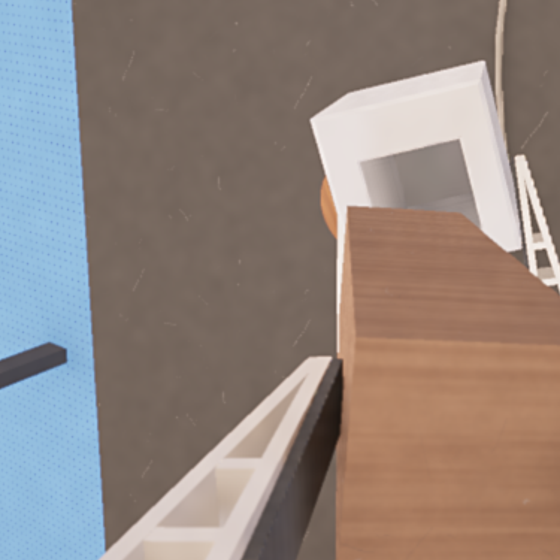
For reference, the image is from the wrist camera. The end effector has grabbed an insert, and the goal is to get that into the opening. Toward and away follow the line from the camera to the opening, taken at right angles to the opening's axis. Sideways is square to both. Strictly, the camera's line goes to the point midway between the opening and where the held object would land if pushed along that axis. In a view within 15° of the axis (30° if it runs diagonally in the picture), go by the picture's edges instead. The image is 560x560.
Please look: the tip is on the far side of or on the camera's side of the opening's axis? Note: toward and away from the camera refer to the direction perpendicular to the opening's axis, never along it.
Far side

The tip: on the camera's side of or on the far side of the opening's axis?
Far side

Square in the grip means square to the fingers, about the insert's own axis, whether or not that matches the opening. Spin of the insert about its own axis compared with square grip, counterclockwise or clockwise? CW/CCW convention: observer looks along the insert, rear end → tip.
Clockwise

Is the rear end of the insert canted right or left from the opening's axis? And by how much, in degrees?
7 degrees right

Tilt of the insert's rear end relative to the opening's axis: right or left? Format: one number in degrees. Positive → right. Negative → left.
7

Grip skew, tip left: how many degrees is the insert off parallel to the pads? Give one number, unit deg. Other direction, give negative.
10

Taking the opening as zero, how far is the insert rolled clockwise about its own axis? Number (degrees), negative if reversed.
19

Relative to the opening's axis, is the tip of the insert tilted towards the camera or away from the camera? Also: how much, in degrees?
11 degrees away

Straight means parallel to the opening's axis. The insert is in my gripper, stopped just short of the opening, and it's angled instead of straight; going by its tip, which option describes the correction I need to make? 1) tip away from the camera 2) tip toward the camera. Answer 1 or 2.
2
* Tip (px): (399, 265)
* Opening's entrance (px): (422, 199)
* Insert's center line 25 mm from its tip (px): (408, 286)
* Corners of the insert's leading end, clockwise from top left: (346, 204), (460, 212), (451, 323), (338, 318)
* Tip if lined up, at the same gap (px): (410, 231)
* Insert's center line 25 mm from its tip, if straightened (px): (386, 302)
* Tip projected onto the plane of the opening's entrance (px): (412, 229)
